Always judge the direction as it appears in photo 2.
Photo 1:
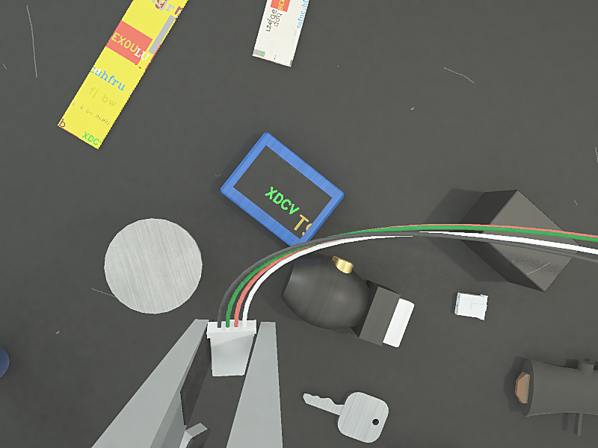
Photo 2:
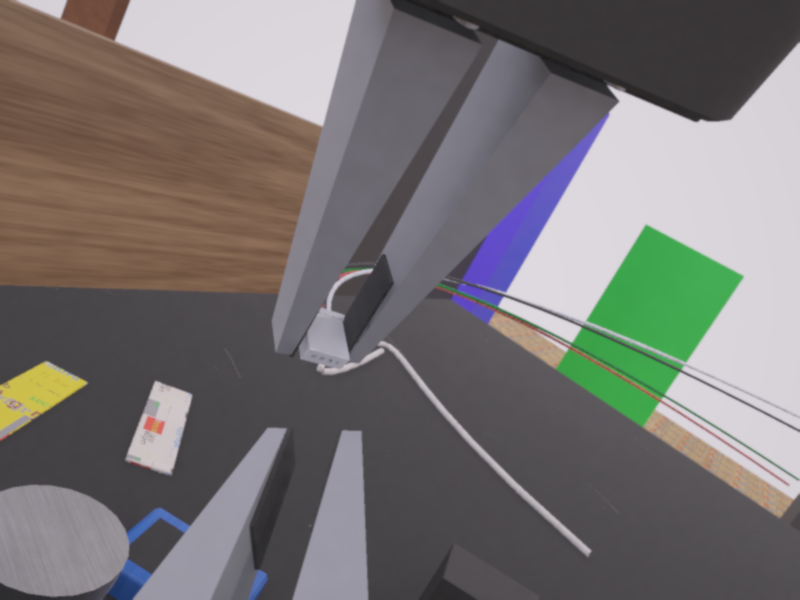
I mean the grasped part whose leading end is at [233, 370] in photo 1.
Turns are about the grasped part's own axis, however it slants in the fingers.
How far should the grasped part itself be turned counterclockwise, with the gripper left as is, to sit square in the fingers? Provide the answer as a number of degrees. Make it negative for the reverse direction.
+9
